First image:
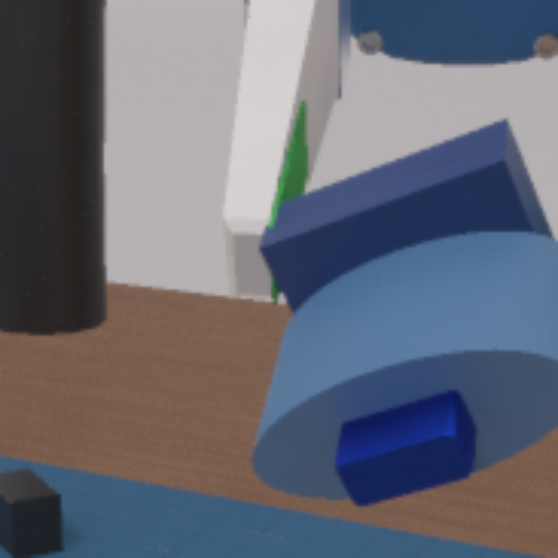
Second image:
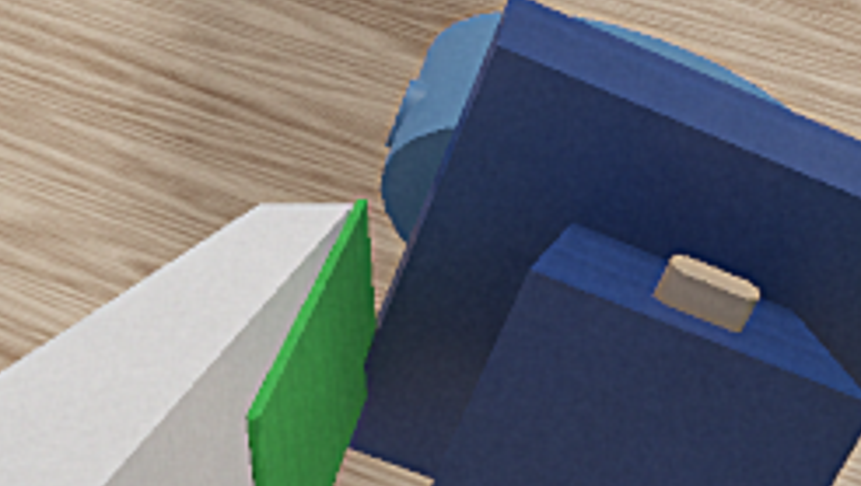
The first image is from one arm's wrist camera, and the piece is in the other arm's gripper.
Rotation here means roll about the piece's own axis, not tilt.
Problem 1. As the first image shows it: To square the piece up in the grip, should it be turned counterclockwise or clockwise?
clockwise

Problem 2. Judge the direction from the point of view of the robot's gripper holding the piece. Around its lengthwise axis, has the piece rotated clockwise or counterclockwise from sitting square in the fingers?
clockwise
